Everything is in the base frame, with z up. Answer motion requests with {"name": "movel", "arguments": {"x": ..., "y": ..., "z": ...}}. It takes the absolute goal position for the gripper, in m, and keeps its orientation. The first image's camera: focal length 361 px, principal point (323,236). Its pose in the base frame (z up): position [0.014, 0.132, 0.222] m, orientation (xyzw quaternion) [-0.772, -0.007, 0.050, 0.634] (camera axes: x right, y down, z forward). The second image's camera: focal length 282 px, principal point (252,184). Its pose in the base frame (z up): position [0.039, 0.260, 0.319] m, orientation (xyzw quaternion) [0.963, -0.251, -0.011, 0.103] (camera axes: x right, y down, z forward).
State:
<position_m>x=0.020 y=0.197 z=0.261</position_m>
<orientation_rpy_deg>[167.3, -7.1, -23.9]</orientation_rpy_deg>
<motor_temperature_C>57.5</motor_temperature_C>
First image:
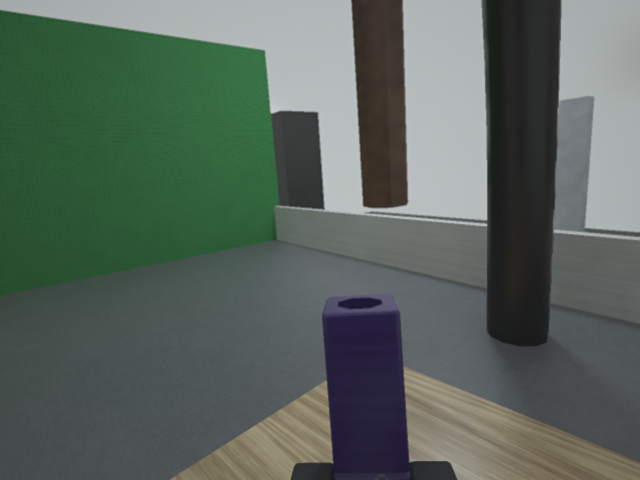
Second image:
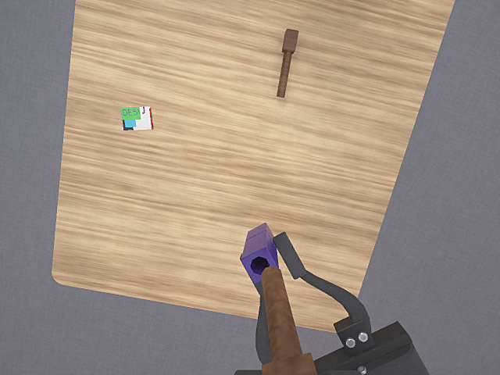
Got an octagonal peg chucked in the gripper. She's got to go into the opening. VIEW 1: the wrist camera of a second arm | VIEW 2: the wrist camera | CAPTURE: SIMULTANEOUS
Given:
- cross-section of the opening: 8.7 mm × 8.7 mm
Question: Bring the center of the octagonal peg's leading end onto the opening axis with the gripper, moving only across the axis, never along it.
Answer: {"name": "movel", "arguments": {"x": 0.014, "y": 0.196, "z": 0.261}}
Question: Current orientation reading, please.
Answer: [167.3, -7.1, -23.9]
